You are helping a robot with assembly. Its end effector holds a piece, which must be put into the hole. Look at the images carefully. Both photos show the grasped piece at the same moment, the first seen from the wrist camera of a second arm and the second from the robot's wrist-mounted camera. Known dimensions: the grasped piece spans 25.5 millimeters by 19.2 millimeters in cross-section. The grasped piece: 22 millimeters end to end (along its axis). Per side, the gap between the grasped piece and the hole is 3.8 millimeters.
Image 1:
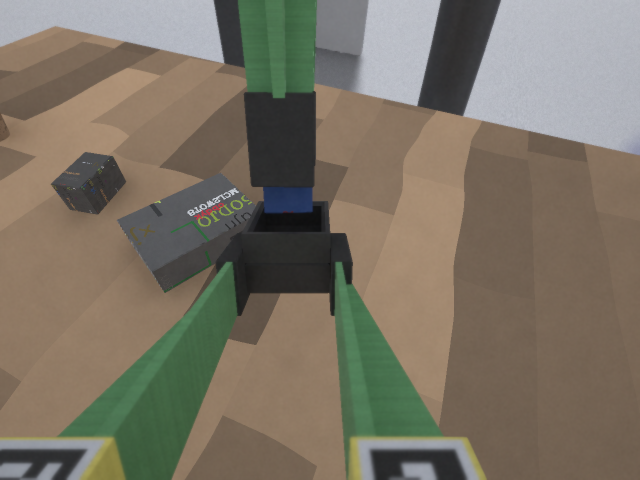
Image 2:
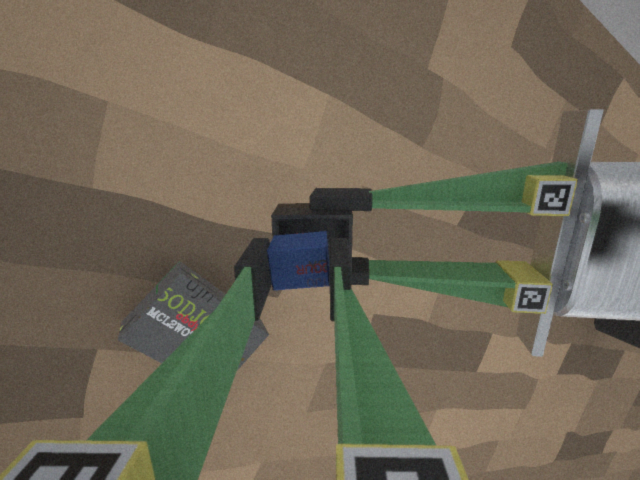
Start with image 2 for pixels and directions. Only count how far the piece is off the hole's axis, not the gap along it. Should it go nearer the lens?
Yes
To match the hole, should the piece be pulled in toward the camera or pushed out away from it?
Pulled in
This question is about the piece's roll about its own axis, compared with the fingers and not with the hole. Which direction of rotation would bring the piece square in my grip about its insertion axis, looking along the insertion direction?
Clockwise
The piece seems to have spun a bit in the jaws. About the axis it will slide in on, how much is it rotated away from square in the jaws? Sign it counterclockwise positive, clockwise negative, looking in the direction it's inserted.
5°
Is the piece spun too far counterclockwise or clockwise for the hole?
Counterclockwise
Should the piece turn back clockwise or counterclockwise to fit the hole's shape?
clockwise
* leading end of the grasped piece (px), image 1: (288, 203)
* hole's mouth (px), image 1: (290, 215)
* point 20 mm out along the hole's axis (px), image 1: (288, 168)
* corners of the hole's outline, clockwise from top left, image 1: (264, 202), (321, 202), (321, 230), (251, 230)
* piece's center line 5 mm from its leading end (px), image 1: (288, 192)
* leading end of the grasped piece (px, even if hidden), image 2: (302, 251)
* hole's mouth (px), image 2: (312, 247)
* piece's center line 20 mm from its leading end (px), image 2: (299, 267)
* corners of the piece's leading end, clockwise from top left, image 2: (275, 236), (325, 232), (328, 266), (280, 270)
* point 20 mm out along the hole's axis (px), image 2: (310, 262)
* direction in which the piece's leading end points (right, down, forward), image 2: [0.02, -0.32, 0.95]
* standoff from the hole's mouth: 3.6 mm
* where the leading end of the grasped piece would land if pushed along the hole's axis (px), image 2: (302, 249)
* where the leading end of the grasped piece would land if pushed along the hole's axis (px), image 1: (289, 211)
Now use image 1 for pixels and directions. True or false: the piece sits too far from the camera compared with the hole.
True
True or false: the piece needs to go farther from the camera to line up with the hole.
False
